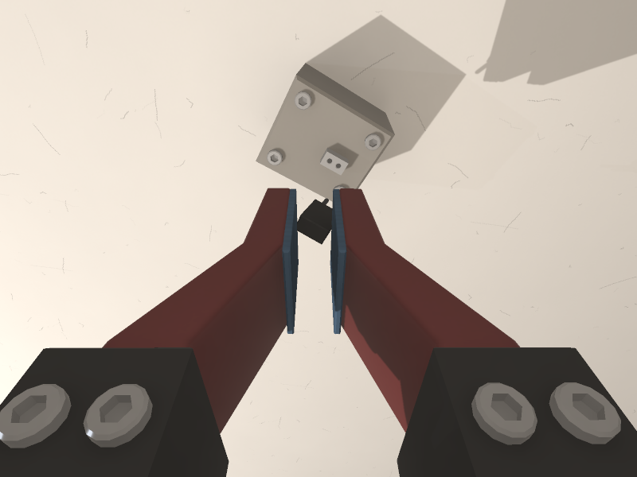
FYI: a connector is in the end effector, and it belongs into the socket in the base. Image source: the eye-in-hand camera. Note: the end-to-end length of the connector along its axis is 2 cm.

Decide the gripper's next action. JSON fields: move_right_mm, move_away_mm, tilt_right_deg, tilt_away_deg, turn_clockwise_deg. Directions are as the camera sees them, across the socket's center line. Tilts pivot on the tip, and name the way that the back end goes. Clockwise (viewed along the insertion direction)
{"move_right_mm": -0.1, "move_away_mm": -3.7, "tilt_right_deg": 13, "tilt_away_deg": 7, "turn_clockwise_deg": 5}
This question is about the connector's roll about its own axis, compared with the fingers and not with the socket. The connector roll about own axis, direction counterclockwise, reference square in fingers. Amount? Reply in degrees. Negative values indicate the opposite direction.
-24.5
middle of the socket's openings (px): (334, 163)
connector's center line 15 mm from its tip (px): (317, 222)
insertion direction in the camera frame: [0.05, -0.55, 0.83]
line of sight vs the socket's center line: 20.6 degrees
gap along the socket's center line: 0.0227 m
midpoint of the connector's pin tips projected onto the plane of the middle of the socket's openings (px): (333, 173)
